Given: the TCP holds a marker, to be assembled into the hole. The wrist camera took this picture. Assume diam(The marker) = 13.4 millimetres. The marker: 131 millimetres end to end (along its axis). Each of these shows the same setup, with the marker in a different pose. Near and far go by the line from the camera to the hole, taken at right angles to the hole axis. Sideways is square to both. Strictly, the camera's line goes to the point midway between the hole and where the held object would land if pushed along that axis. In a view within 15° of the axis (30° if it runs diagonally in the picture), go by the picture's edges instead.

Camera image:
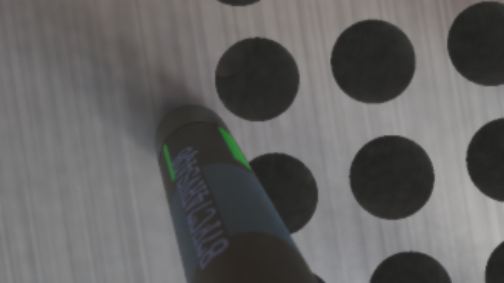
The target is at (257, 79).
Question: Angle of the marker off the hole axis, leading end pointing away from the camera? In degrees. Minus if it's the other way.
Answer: 0.0

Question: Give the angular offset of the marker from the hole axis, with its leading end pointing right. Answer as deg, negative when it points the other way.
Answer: 0.0

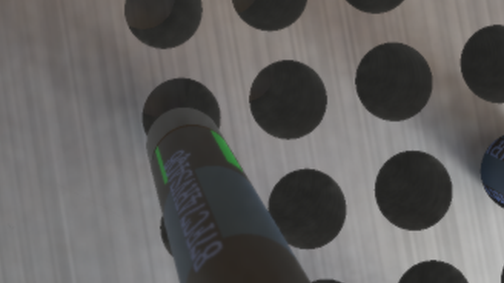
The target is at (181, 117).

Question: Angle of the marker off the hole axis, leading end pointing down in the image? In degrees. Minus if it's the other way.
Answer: -2.8

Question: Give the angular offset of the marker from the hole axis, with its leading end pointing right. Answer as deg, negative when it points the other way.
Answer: 1.8

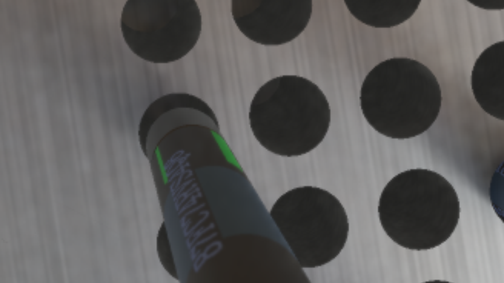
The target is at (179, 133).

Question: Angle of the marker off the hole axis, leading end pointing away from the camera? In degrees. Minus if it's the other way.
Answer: 0.0

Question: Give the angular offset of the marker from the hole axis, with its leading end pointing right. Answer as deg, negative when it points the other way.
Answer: 0.0

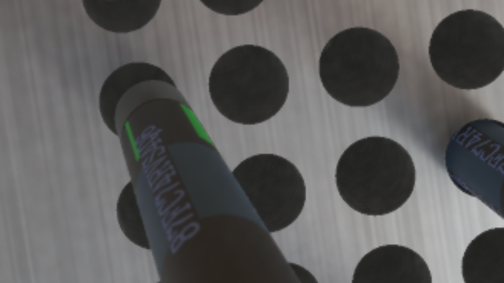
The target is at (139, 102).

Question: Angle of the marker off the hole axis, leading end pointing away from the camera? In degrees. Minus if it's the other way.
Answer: -1.3

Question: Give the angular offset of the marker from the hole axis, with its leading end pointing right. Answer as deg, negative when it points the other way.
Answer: -2.5

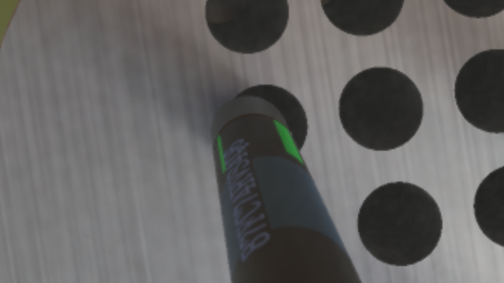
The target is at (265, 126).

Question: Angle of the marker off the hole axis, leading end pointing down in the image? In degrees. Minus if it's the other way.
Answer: -1.0

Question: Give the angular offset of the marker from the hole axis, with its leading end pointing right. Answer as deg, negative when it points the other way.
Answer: 5.1

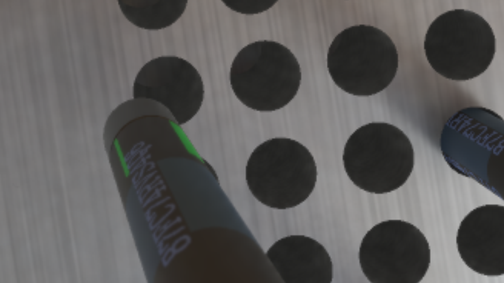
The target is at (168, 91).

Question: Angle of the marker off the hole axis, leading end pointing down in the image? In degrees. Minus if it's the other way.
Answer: -1.0

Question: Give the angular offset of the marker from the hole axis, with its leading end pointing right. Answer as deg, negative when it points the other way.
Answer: -4.3

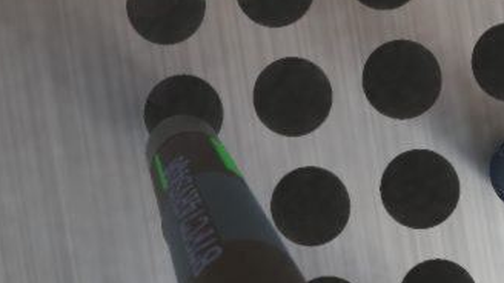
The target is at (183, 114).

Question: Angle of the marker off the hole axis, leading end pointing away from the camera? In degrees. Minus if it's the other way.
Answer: 0.6

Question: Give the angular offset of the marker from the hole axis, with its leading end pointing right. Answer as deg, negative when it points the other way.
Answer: -0.3

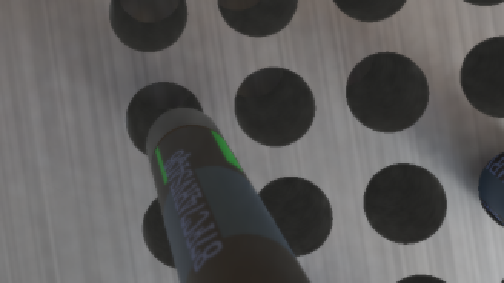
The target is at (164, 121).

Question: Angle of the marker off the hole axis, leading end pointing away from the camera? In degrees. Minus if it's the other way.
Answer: 0.1

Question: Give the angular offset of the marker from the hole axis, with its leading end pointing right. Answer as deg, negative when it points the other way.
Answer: -4.9
